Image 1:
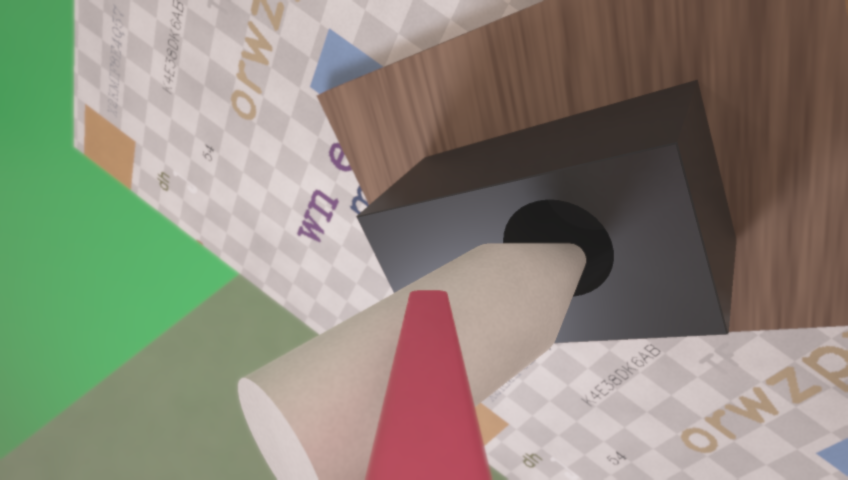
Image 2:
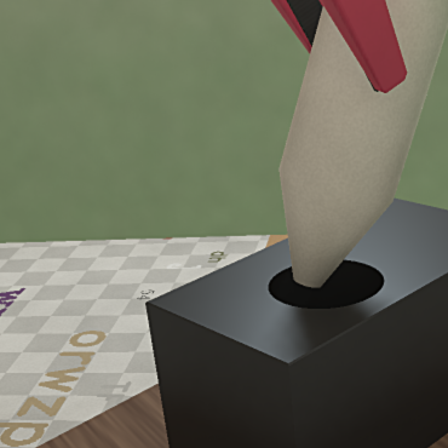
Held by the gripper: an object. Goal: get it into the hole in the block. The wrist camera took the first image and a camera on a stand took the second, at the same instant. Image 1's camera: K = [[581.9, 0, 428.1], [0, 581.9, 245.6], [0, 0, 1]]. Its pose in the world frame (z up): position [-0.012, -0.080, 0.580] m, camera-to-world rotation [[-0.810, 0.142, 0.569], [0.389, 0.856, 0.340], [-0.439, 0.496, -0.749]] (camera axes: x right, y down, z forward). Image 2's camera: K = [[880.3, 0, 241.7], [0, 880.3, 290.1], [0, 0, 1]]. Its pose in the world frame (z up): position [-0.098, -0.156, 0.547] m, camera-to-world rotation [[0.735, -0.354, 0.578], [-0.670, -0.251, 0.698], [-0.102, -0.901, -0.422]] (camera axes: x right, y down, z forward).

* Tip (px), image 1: (574, 256)
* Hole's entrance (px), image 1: (556, 250)
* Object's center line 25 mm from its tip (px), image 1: (509, 299)
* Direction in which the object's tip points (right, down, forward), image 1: [0.74, -0.38, 0.56]
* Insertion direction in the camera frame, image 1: [0.44, -0.50, 0.75]
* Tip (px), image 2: (307, 282)
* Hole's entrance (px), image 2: (325, 282)
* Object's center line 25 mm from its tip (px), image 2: (335, 187)
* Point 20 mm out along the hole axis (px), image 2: (320, 208)
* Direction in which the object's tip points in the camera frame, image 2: [-0.25, 0.92, 0.30]
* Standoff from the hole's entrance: 1 mm
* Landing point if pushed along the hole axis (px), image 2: (307, 287)
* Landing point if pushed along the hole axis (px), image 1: (575, 253)
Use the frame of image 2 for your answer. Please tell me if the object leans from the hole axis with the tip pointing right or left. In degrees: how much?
Left, 20°
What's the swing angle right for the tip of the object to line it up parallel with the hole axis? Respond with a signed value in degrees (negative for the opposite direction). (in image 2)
+20
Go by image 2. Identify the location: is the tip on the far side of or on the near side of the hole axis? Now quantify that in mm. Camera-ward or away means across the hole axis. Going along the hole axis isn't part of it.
Near side, 2 mm
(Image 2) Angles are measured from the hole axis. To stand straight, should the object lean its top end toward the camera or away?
toward
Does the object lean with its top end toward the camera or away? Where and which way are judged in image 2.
away
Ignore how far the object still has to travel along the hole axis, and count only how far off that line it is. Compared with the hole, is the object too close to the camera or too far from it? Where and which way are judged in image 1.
Too close
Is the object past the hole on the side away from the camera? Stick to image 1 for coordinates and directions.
No
